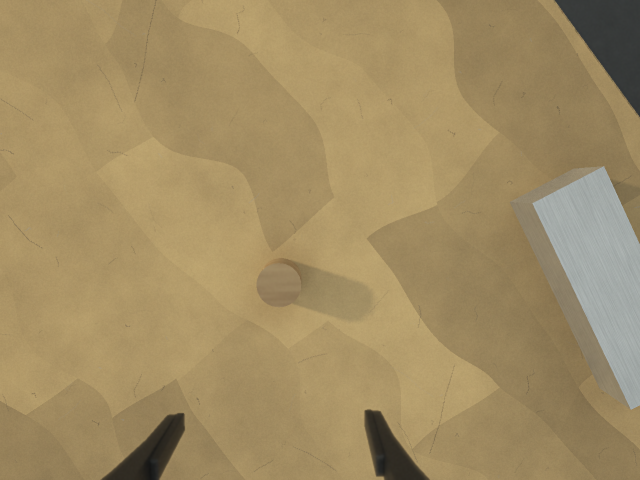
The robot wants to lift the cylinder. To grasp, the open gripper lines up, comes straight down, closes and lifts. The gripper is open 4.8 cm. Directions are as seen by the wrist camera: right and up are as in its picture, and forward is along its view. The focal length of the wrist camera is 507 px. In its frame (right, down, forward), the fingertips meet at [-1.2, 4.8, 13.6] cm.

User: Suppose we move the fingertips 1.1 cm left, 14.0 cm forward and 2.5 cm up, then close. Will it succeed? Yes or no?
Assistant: Yes
